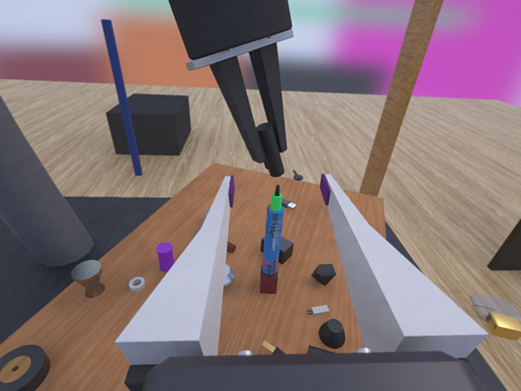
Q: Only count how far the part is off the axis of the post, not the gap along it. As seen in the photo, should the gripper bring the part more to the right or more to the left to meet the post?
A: It should bring it more to the right.
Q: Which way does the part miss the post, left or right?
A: left
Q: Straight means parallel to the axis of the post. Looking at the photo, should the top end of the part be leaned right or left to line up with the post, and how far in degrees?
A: Right, 18°
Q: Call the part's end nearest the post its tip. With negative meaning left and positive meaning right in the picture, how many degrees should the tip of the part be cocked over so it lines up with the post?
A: -18°
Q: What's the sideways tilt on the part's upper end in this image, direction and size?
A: Left, 18°
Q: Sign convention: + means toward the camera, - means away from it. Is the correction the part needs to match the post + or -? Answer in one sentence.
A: The correction is +.
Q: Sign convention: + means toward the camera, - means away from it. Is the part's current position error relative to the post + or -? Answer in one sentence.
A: The error is -.
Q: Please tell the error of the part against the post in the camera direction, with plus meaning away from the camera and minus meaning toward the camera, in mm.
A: +10 mm
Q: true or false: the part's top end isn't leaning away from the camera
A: true
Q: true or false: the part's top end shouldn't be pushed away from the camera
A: false
